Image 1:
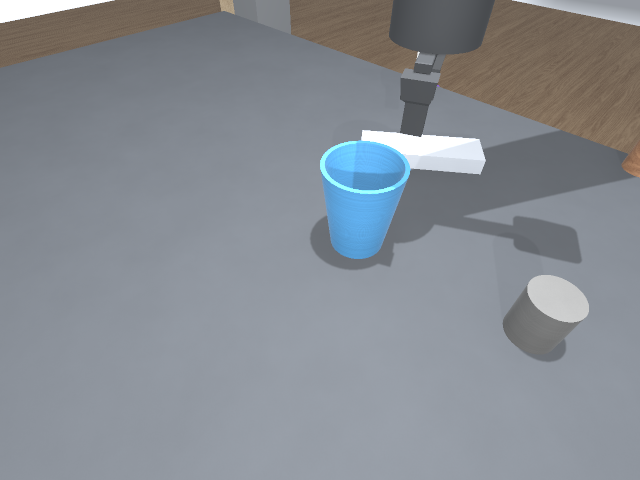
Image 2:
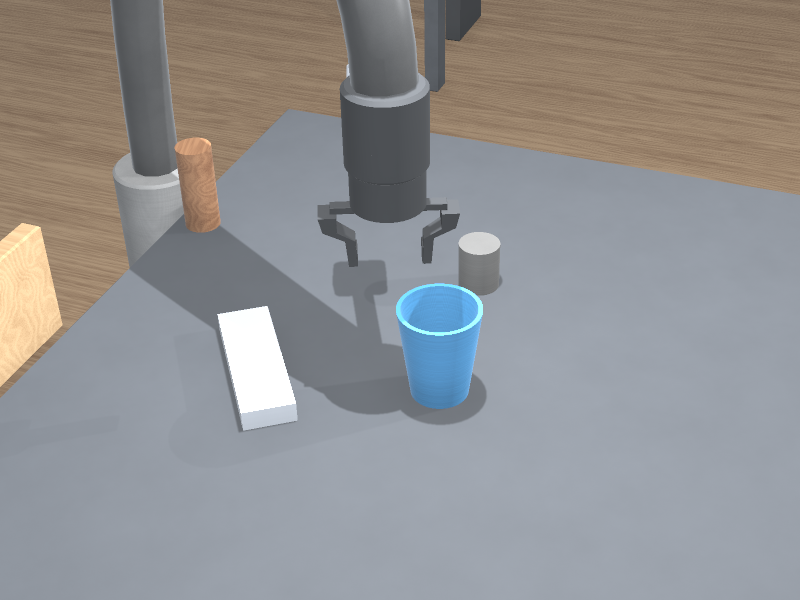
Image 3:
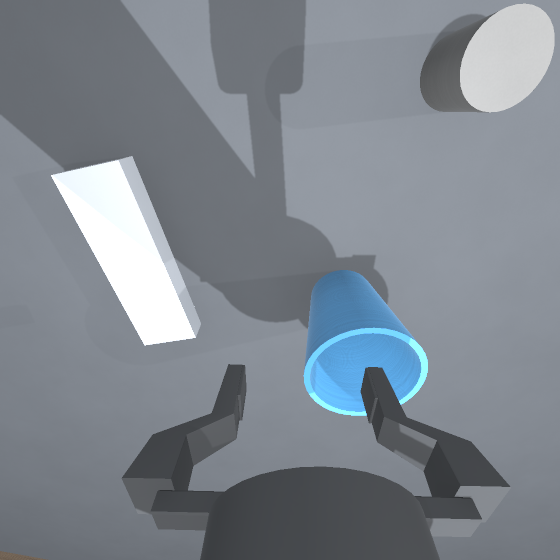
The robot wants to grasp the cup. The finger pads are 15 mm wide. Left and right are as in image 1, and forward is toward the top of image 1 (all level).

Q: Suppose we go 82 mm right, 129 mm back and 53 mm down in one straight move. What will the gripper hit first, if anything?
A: Nothing
